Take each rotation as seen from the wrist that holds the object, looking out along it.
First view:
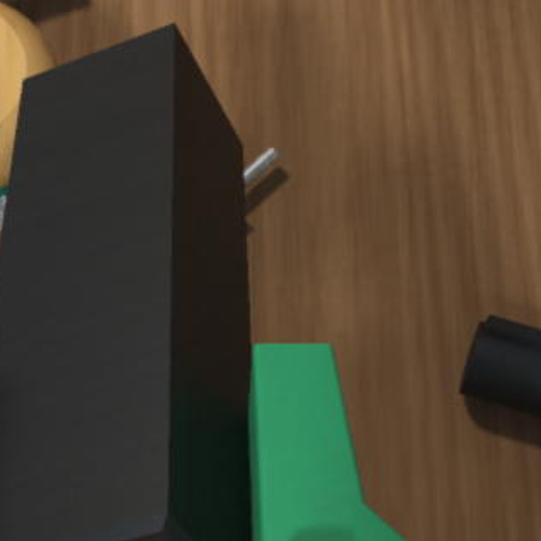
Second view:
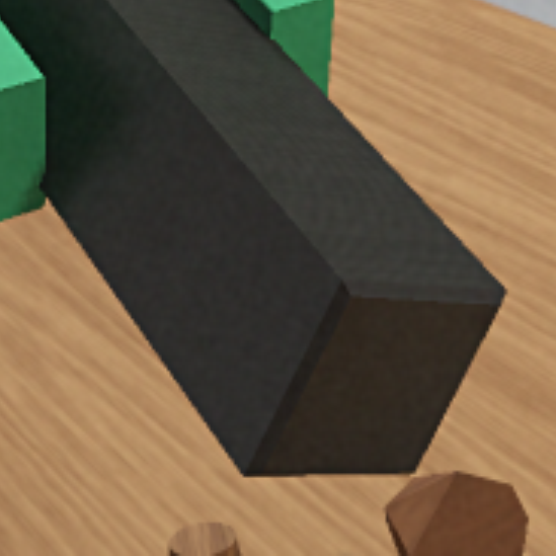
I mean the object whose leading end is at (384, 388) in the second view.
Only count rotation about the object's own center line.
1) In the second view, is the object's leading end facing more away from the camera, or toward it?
toward
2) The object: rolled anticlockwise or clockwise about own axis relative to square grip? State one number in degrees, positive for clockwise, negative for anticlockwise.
-25
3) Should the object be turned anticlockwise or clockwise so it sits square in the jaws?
clockwise
